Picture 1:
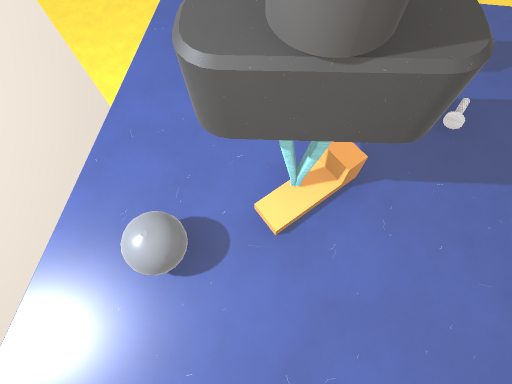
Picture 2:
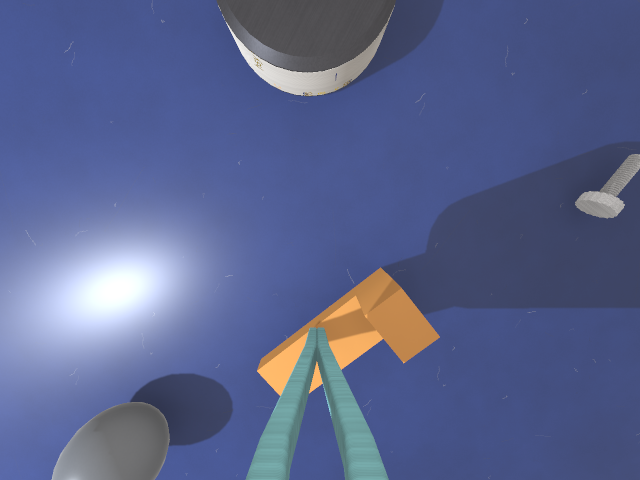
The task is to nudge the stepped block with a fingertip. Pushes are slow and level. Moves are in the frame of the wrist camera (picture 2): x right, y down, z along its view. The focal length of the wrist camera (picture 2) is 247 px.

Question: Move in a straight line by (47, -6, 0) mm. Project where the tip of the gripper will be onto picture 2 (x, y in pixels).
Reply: (393, 327)

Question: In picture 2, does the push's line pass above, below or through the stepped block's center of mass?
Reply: Through it

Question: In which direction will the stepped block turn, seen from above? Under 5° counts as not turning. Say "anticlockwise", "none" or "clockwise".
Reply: none

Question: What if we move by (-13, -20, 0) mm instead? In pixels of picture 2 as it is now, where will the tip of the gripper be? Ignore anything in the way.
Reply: (296, 303)

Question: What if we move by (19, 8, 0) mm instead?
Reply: (347, 349)

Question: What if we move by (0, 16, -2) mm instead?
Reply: (316, 364)

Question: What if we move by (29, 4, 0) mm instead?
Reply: (363, 343)
